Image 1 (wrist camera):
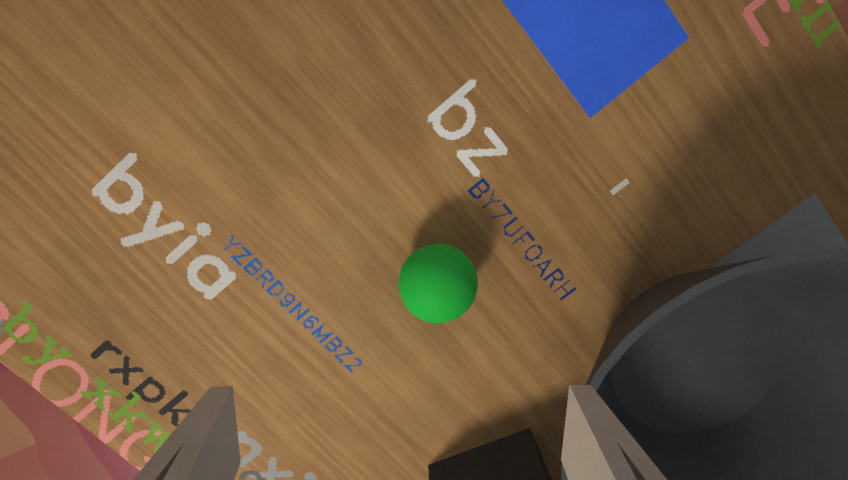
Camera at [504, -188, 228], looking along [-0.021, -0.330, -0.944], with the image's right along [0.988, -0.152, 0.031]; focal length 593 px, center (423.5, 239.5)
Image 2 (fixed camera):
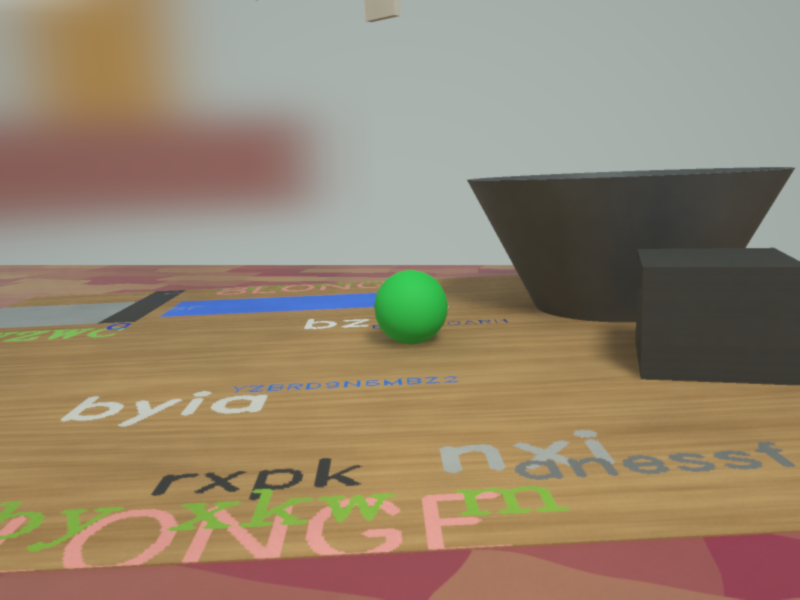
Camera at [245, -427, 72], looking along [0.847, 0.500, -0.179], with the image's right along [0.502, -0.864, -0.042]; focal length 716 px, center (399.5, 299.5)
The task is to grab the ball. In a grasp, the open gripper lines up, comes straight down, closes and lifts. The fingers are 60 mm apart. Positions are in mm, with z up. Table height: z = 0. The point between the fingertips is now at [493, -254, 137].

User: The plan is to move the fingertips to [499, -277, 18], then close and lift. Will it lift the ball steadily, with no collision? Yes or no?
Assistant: Yes

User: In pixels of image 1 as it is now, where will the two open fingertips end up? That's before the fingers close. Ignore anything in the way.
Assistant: [351, 278] and [507, 279]

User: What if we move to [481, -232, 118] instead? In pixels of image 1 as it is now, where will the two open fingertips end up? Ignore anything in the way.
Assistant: [176, 281] and [476, 281]

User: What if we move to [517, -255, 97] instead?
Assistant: [377, 309] and [620, 309]

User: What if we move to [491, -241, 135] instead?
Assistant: [207, 358] and [544, 357]

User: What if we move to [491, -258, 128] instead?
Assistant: [243, 416] and [545, 414]

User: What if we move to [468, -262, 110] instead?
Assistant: [168, 395] and [431, 394]

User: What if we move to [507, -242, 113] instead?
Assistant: [317, 297] and [597, 297]
